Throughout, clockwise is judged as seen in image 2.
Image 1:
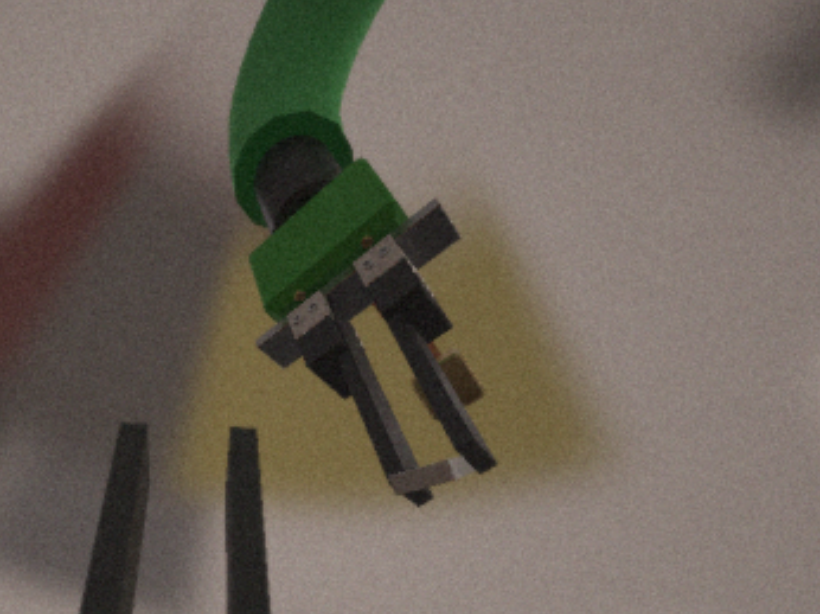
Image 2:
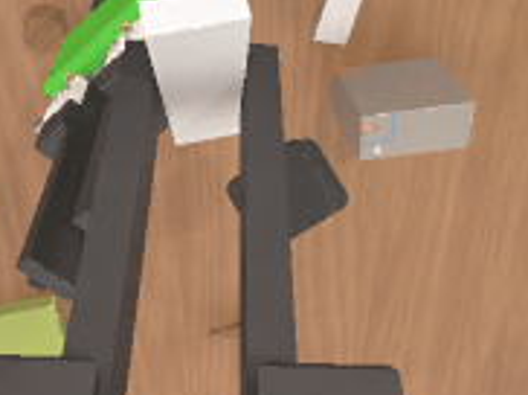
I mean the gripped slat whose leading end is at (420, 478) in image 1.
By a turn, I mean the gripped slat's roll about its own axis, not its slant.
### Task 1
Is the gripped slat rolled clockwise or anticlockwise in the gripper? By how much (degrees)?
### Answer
Anticlockwise, 13 degrees
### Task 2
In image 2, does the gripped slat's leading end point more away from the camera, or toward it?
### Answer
Away
